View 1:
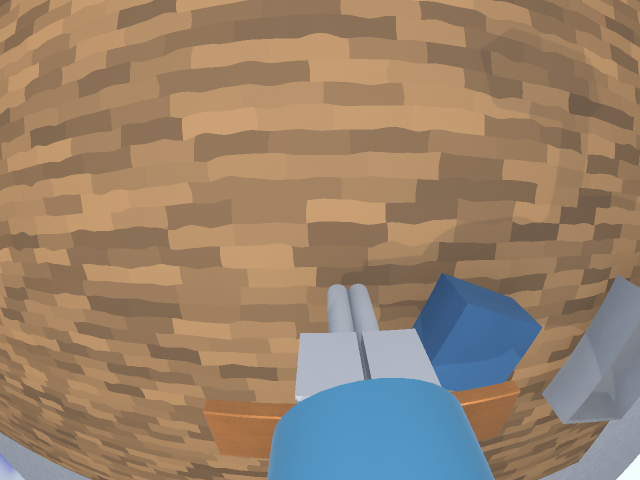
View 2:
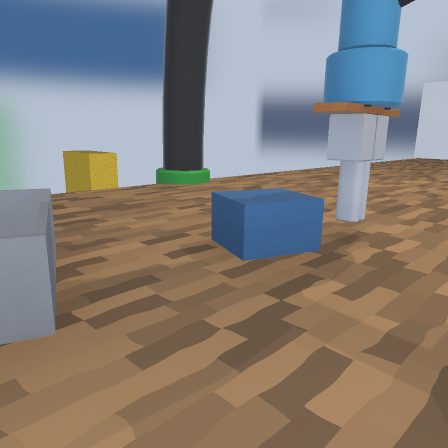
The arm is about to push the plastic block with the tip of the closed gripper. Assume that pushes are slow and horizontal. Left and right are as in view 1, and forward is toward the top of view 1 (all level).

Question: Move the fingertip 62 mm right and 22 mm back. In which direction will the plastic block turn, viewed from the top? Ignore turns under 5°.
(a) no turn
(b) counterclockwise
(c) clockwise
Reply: a
